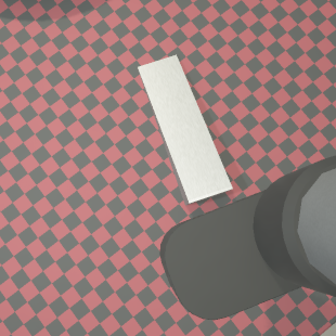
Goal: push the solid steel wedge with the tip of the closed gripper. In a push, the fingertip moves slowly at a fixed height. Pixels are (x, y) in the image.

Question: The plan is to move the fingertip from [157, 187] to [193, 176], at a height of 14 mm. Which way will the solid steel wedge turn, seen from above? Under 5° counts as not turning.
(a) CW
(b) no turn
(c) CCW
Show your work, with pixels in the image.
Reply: In the image, it goes mostly right.
The center of mass is at [188, 144].
The push's line passes below the center of mass.
Pushing right, below the center of mass, turns it counterclockwise.
Answer: c
